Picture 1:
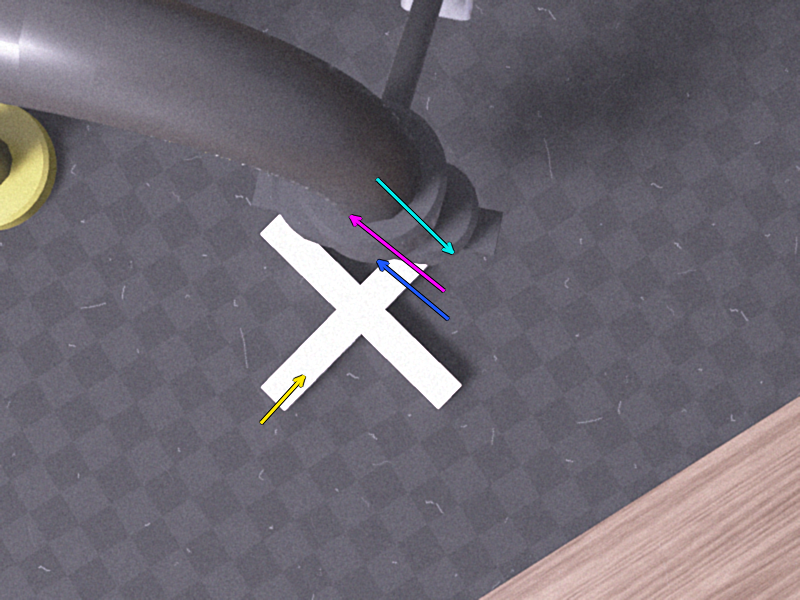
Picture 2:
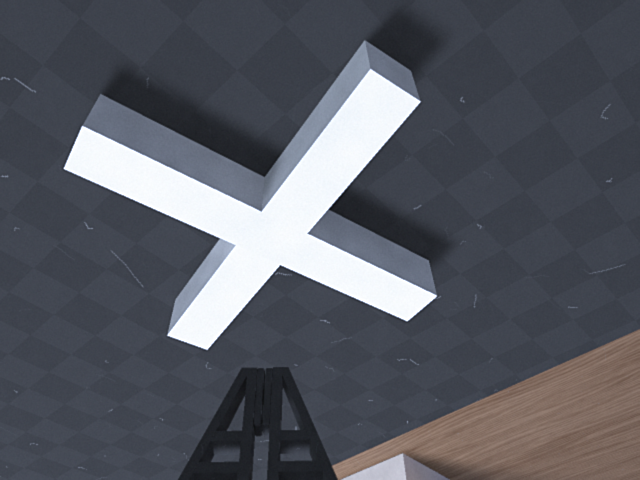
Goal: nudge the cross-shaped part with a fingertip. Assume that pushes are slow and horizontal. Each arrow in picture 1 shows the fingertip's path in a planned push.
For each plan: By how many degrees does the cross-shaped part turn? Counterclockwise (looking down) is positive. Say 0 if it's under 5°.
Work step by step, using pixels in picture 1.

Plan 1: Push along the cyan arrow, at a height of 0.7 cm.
Center of mass: (361, 309)
Path: (377, 179) to (452, 252)
Looking along the push, its line passes 7.2 cm left of the center of mass.
Pushing on the left turns it clockwise.
Answer: -20
